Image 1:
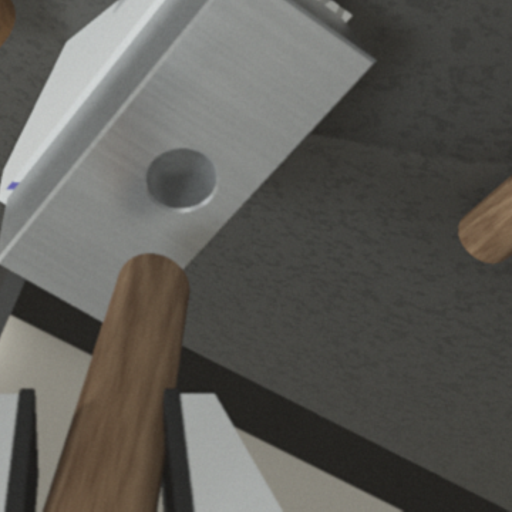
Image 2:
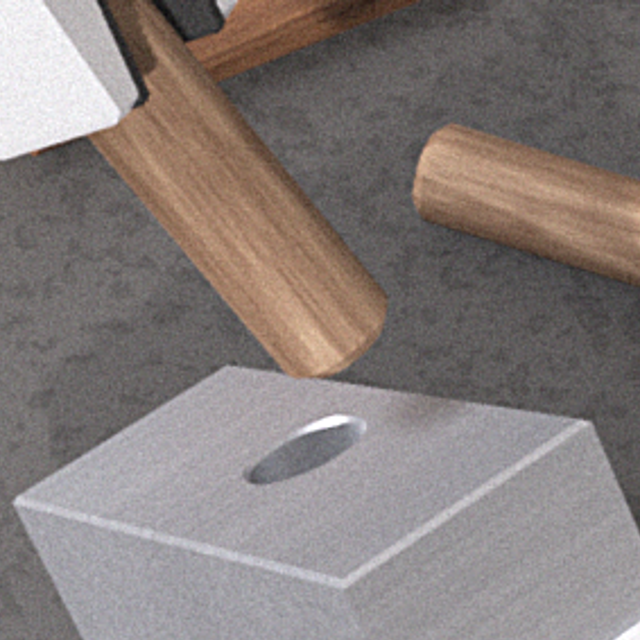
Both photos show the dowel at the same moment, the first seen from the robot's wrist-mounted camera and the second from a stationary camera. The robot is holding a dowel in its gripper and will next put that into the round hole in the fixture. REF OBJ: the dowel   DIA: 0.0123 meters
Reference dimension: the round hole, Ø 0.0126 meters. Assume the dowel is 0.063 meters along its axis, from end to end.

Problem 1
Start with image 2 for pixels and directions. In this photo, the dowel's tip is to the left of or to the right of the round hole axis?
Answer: right
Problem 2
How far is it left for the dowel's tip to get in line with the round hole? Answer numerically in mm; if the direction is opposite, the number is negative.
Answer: 8.1
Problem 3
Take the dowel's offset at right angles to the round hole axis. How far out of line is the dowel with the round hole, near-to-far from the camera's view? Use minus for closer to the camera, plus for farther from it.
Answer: -10.9 mm
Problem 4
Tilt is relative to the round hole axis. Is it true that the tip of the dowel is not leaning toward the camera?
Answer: Yes
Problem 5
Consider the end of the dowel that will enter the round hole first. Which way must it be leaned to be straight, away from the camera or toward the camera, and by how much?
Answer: Toward the camera, 5°
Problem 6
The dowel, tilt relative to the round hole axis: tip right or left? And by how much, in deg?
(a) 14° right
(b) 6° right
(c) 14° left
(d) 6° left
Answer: a
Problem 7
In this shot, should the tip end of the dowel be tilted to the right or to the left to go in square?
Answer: It should be tilted to the left.
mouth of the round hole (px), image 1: (181, 180)
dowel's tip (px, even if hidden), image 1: (154, 281)
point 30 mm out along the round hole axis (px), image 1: (203, 302)
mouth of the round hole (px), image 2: (304, 450)
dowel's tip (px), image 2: (345, 344)
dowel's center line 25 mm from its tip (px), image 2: (185, 150)
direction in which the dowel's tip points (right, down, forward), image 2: [0.56, 0.68, 0.47]
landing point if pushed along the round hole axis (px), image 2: (393, 447)
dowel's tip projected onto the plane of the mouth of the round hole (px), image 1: (150, 238)
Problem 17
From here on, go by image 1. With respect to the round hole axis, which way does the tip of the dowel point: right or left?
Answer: right
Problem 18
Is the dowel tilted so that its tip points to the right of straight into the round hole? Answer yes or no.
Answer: yes
